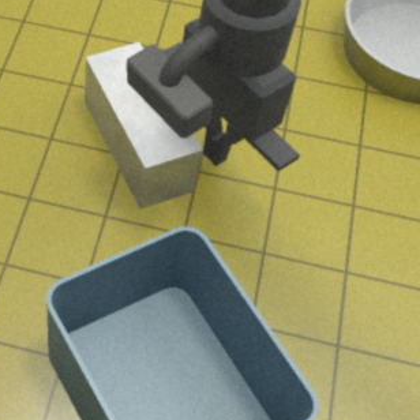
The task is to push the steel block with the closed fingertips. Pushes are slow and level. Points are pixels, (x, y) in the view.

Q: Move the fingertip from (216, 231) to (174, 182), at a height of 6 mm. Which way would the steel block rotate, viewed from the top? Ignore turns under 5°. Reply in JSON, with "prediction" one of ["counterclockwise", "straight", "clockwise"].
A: {"prediction": "straight"}
